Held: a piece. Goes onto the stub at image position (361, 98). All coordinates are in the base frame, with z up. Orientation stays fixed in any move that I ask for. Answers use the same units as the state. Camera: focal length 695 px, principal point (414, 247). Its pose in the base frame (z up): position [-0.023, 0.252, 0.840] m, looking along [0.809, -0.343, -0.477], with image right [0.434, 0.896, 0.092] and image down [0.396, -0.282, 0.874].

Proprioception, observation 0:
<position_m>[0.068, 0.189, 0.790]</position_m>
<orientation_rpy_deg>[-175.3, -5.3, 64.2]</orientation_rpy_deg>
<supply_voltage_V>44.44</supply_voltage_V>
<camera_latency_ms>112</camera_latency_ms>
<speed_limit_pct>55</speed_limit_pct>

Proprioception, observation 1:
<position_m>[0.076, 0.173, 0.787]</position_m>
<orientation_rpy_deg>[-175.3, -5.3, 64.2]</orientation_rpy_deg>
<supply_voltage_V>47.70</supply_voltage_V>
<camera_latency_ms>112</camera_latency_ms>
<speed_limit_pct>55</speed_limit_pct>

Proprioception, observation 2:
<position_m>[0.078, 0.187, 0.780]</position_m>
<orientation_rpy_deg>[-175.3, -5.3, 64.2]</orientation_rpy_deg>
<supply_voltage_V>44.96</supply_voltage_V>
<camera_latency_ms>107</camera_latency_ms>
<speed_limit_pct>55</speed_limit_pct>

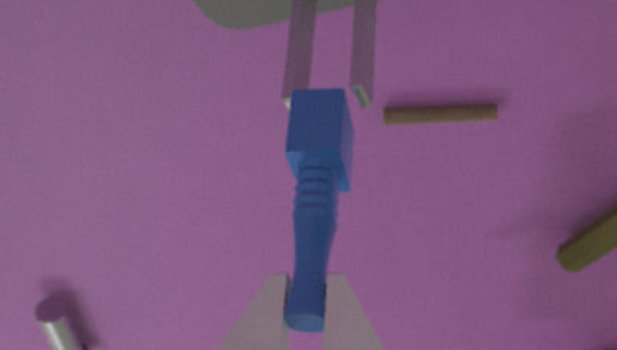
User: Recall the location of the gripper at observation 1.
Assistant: [0.076, 0.173, 0.787]

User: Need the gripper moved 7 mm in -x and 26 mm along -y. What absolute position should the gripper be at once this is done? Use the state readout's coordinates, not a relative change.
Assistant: [0.071, 0.161, 0.780]

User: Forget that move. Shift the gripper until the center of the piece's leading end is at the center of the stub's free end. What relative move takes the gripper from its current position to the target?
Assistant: [0.002, 0.008, -0.001]
